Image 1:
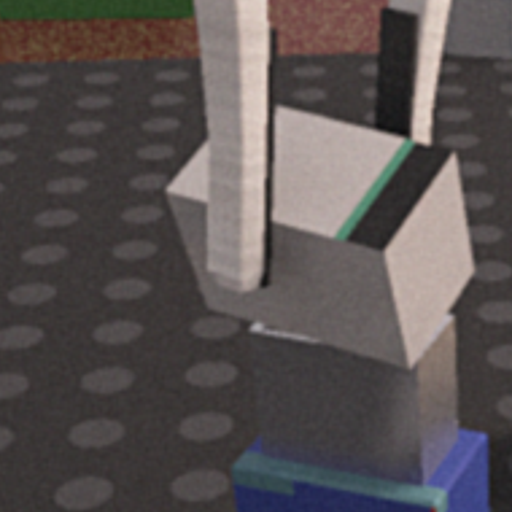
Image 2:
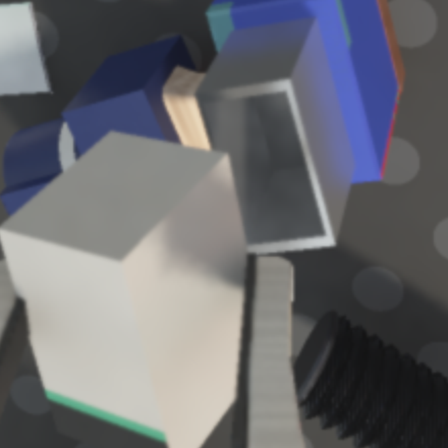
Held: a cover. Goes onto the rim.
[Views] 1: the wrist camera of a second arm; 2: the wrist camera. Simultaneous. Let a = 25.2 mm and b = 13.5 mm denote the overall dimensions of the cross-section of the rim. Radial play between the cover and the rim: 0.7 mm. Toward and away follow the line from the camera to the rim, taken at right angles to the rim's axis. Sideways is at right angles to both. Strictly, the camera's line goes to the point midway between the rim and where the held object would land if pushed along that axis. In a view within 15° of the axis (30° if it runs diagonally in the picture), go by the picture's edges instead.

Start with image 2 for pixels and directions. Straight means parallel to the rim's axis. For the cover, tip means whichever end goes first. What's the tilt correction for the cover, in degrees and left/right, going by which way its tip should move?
15° left
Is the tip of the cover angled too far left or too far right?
Too far right
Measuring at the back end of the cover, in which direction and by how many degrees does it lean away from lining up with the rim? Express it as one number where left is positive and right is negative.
+15°
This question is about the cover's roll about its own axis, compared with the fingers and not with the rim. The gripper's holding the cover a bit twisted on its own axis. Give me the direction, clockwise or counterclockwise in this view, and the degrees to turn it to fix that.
Clockwise, 10°
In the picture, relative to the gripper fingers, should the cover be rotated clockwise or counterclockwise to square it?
It should be rotated clockwise.
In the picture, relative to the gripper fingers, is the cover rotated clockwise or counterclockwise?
It's rotated counterclockwise.
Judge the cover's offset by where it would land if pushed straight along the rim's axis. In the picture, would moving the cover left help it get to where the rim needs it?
No
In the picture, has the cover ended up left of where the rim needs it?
Yes
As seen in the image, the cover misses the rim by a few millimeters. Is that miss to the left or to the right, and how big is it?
To the left, 5.3 mm
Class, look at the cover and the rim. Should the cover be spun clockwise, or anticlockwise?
anticlockwise
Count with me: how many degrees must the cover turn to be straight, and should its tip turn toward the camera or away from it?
13 degrees, away from the camera.
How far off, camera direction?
7.7 mm too far from the camera.
